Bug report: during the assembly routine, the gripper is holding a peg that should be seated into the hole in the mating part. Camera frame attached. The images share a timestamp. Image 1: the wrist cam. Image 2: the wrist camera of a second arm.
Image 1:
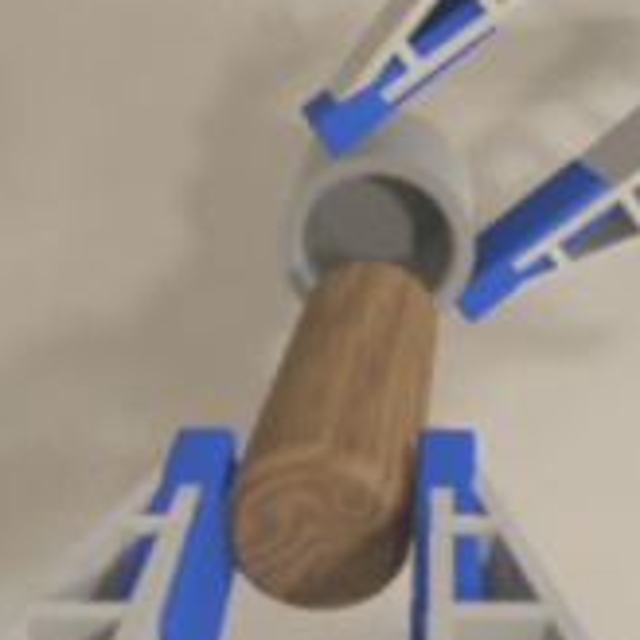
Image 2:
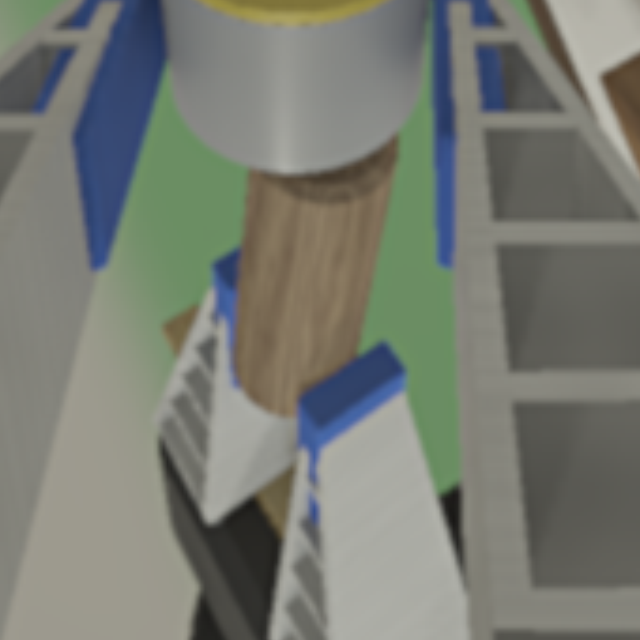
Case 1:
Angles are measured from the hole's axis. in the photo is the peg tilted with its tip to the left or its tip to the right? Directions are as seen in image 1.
right

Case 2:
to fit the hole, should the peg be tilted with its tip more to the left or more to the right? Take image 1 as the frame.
left

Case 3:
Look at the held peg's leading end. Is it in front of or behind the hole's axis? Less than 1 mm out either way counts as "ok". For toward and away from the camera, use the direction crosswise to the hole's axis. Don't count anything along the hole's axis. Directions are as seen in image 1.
Behind

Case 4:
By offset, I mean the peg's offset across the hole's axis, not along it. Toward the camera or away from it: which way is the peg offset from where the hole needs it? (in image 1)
Away

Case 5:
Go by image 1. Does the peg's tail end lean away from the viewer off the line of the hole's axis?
No

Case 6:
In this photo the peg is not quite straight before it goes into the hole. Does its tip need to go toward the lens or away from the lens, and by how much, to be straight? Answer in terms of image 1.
Toward the lens, 4.0°

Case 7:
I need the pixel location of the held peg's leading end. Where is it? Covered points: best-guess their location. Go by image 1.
(370,320)

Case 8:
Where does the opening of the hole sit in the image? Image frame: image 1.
(376,249)

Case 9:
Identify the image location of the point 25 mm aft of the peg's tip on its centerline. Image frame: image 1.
(355,381)

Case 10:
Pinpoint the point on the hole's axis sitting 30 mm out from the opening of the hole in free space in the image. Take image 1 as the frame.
(366,321)

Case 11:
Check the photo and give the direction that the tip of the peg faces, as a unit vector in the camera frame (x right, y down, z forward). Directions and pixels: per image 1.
[0.03, -0.33, 0.94]

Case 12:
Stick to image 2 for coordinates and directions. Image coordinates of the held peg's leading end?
(327,131)

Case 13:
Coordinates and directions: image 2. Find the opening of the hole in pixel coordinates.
(298,64)

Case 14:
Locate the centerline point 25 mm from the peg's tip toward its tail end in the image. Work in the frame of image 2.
(313,224)

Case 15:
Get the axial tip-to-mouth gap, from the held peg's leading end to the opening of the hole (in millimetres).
19.5

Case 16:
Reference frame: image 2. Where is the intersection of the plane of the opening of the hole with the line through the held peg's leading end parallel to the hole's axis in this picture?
(328,48)

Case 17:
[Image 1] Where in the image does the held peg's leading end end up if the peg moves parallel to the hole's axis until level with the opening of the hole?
(376,274)
